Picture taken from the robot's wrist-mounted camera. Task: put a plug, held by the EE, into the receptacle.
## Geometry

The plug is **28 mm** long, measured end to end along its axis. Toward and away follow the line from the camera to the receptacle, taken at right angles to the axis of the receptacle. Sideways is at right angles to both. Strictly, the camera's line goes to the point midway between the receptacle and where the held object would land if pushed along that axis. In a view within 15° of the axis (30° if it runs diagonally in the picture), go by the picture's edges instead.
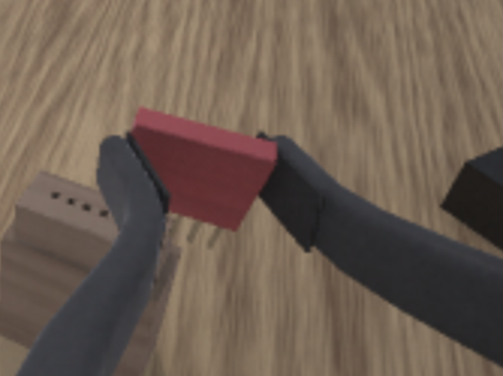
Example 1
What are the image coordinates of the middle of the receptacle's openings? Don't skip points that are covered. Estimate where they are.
(95, 210)

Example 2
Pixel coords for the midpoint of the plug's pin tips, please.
(161, 231)

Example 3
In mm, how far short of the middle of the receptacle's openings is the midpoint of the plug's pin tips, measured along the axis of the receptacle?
3.2 mm

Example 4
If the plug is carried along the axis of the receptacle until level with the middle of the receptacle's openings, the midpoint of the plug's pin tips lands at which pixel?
(158, 243)

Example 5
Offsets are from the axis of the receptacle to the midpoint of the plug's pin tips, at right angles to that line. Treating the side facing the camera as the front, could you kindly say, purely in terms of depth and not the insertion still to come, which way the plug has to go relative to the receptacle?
Toward the back

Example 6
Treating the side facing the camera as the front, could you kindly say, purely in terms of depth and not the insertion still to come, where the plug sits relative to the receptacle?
In front of it

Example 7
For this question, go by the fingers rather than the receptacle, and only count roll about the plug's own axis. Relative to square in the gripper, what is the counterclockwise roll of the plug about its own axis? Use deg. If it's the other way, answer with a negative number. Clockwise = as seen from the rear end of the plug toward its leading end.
-22

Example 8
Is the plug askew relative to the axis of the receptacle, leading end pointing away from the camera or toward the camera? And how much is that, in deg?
7° away

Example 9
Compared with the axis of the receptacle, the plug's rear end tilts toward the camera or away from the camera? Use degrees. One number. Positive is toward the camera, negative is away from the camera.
7

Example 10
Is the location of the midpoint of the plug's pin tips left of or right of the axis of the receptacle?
Right

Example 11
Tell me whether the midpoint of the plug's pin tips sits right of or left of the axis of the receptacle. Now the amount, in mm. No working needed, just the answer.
12.7 mm right

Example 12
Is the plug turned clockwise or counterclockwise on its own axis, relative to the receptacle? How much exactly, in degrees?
10° counterclockwise

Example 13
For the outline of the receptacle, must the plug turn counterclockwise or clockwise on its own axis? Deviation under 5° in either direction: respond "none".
Clockwise

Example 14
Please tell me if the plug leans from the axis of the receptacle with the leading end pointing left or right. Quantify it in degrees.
6° left

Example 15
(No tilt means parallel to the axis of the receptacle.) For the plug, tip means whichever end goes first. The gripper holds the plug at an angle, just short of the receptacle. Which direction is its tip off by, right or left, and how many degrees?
Left, 6 degrees
